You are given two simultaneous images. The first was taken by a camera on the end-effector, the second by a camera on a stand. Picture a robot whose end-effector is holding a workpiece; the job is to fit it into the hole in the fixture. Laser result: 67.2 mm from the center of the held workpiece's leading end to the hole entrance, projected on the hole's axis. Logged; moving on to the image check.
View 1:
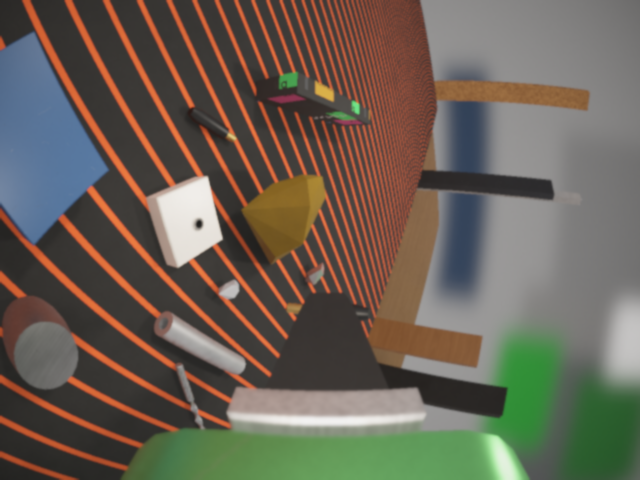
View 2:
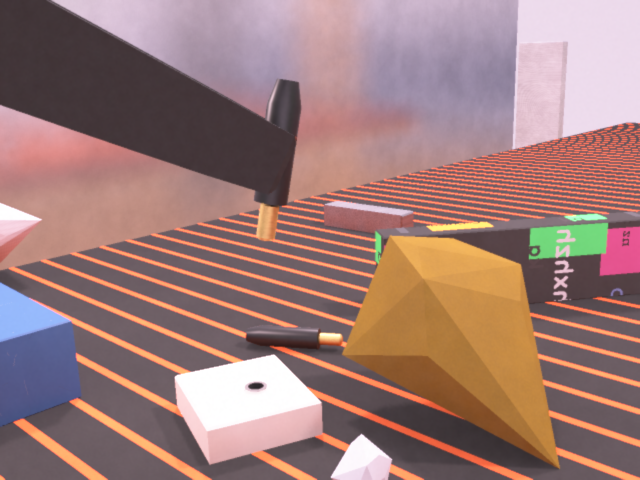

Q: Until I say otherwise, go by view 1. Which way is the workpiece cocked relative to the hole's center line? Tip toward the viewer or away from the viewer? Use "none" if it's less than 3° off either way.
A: Toward
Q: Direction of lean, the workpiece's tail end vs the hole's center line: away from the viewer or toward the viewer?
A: Away
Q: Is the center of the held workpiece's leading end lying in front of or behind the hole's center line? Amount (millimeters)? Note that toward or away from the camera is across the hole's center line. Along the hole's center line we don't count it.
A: Behind, 18.1 mm
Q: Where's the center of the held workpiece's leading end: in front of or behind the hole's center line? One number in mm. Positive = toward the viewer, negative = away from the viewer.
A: -18.1
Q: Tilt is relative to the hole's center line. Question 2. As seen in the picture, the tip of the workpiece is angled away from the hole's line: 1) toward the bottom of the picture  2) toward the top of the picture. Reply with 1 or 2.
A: 1
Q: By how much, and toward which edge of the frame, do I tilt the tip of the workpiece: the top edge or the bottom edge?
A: 7° toward the top edge
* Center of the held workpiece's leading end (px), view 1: (287, 307)
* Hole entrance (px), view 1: (199, 224)
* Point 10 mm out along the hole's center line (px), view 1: (209, 225)
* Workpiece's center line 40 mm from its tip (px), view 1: (357, 313)
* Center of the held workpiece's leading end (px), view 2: (265, 239)
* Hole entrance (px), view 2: (255, 386)
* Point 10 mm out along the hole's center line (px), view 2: (254, 361)
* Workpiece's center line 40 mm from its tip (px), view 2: (284, 101)
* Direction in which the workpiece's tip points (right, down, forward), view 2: [-0.15, 0.97, 0.17]
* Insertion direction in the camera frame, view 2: [0.03, 0.97, 0.26]
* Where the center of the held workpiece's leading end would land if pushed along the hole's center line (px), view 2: (275, 445)
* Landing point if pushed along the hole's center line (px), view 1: (207, 285)
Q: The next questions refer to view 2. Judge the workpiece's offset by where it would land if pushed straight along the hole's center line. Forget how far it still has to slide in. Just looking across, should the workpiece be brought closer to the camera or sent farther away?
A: farther away
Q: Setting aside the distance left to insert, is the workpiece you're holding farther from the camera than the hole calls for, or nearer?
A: Nearer
